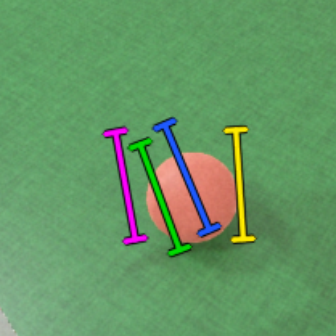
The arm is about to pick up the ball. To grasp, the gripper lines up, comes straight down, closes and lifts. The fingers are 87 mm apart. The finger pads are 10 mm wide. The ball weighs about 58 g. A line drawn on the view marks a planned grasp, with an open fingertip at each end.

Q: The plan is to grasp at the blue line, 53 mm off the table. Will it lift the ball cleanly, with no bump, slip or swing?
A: No
